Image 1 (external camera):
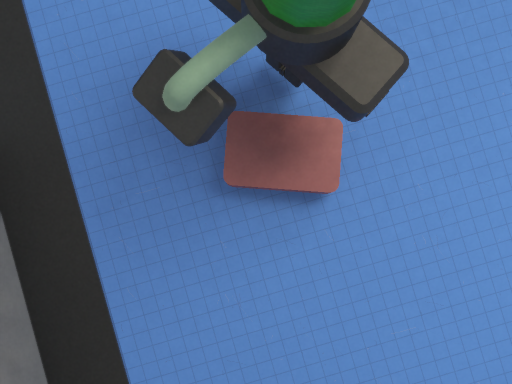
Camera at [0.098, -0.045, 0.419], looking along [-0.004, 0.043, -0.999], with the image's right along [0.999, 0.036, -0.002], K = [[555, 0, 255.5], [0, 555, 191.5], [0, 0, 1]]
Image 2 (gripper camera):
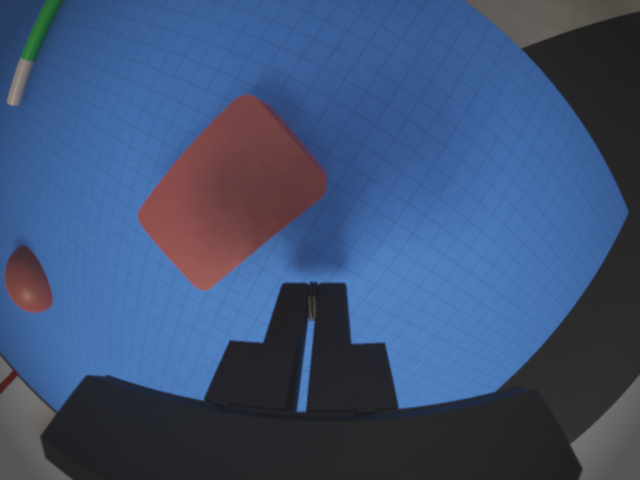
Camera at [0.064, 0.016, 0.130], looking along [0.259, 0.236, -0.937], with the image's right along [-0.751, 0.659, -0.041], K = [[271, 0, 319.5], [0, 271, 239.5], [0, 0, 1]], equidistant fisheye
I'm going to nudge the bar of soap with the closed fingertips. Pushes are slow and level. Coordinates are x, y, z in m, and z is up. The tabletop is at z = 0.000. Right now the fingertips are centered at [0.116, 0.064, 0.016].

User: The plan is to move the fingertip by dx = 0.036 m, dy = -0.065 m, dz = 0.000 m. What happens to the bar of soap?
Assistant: It slides, and turns clockwise by about 35° (seen from above).

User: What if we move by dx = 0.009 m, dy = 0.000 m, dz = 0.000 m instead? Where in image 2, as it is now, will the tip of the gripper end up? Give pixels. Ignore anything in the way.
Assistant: [300, 302]

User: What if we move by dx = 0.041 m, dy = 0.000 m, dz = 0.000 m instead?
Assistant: [260, 331]
